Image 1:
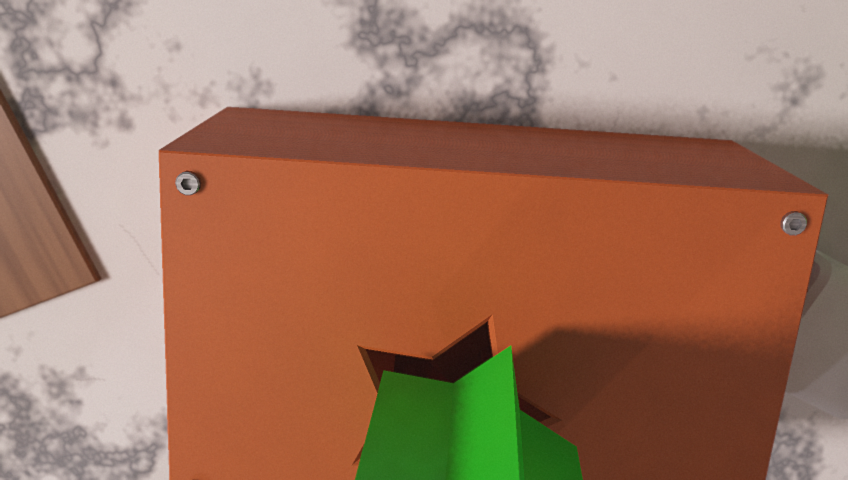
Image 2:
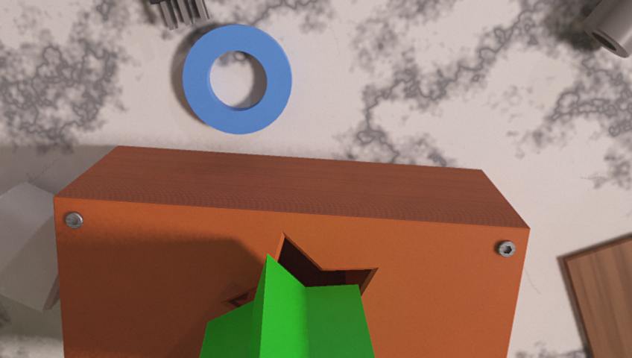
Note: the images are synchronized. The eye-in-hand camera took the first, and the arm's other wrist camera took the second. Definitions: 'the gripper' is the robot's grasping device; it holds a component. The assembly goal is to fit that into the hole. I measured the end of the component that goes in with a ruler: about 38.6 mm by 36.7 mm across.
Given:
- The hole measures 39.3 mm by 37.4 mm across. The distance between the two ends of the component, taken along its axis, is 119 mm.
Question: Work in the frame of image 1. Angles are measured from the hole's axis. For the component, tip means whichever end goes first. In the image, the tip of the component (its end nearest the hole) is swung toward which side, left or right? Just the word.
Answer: right
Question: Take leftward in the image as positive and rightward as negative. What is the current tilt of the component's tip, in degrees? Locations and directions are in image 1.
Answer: -3°
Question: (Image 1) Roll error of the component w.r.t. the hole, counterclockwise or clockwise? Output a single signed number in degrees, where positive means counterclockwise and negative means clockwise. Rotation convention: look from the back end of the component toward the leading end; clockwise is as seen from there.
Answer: 0
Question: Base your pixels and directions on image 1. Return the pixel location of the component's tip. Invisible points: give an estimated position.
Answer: [467, 432]
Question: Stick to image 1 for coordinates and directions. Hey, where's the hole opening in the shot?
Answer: [447, 412]
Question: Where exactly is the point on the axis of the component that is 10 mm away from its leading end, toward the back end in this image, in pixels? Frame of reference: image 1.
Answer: [466, 462]
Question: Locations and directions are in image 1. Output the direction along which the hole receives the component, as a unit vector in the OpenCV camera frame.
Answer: [0.02, -0.30, 0.95]
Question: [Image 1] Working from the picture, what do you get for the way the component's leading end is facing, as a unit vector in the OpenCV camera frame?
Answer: [0.08, -0.30, 0.95]
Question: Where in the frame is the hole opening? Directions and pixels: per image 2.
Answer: [304, 308]
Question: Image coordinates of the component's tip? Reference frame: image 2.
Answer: [289, 322]
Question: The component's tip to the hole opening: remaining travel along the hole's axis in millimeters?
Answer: 7.1 mm
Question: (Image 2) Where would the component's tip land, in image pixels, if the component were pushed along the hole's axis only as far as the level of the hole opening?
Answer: [290, 308]
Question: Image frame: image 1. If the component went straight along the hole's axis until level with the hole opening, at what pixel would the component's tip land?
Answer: [466, 413]
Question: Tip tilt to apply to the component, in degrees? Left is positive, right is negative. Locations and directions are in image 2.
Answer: -3°
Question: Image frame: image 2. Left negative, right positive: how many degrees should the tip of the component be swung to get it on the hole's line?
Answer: 3°
